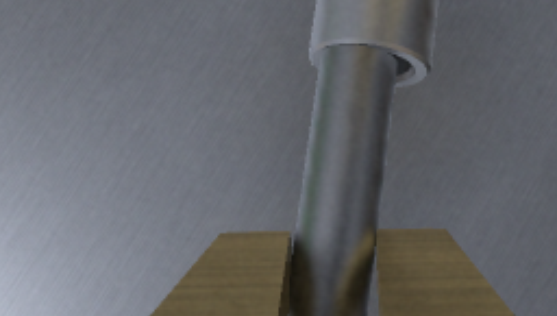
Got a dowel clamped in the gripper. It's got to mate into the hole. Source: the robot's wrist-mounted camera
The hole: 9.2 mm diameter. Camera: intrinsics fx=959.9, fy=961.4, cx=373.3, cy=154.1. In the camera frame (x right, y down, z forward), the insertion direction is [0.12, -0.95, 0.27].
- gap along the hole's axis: 0 mm
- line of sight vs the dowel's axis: 69 degrees
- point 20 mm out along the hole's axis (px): (346, 242)
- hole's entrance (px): (369, 66)
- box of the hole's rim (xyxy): [328, 50, 410, 81]
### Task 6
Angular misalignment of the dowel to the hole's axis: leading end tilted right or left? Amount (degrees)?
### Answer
0 degrees
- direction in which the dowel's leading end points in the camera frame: [0.12, -0.95, 0.27]
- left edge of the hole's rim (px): (328, 61)
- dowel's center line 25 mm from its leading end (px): (329, 287)
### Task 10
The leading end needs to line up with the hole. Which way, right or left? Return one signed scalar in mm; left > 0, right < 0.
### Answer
-1
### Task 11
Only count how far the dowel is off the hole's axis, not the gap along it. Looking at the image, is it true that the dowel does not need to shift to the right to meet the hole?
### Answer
No
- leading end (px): (359, 60)
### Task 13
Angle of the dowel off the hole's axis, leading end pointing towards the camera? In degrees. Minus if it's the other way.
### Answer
0
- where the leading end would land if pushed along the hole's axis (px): (359, 58)
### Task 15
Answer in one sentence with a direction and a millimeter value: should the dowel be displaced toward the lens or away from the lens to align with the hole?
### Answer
It should be displaced 2 mm away from the lens.
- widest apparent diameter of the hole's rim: 82 px
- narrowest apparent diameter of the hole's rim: 30 px
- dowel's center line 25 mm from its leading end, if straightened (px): (329, 287)
